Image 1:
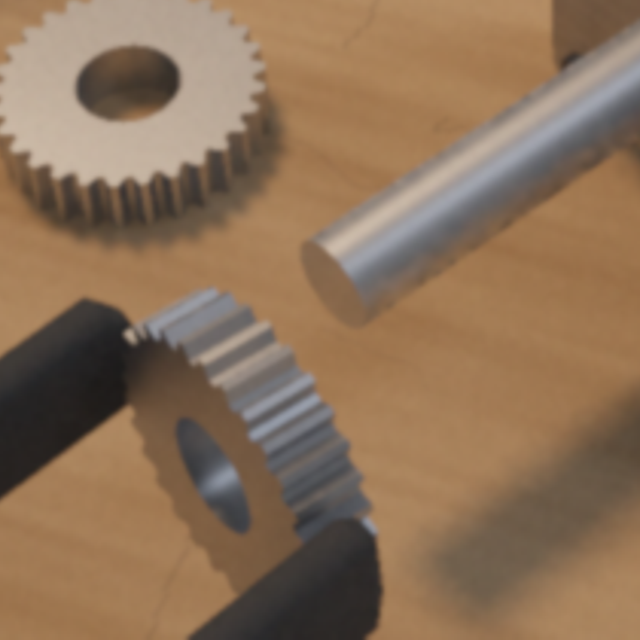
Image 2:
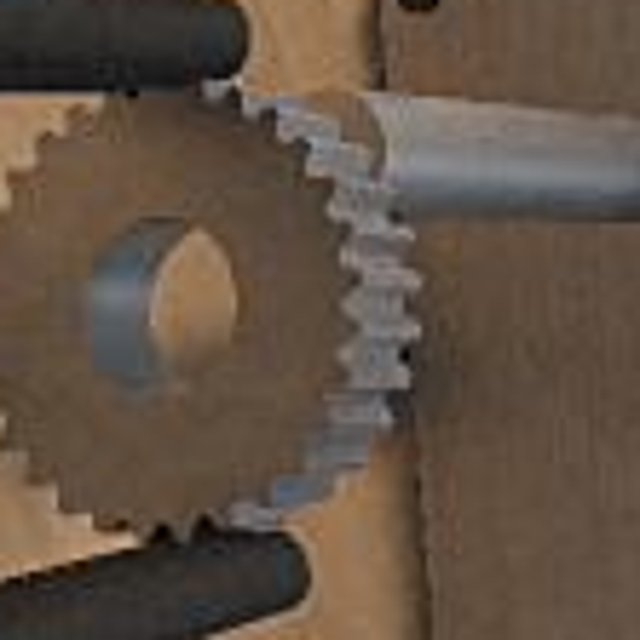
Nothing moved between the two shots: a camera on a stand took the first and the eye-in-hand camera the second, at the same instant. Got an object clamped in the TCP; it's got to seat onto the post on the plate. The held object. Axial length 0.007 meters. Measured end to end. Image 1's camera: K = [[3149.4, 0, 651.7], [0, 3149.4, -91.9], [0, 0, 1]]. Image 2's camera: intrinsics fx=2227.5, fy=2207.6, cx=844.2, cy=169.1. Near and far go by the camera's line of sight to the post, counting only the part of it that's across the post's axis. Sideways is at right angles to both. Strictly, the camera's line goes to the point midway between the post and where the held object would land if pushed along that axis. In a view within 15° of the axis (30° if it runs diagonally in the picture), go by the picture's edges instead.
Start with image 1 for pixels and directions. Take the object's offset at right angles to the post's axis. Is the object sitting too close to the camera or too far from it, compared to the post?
Too close
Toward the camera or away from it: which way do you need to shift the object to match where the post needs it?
Away
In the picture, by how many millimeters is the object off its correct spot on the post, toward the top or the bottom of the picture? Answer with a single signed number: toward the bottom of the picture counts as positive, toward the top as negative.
+8.6 mm
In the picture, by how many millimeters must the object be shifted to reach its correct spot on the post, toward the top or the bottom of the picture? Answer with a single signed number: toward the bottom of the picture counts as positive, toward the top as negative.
-8.6 mm
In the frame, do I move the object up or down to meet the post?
up
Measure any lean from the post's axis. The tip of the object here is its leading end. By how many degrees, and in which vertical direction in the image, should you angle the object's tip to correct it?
4° up
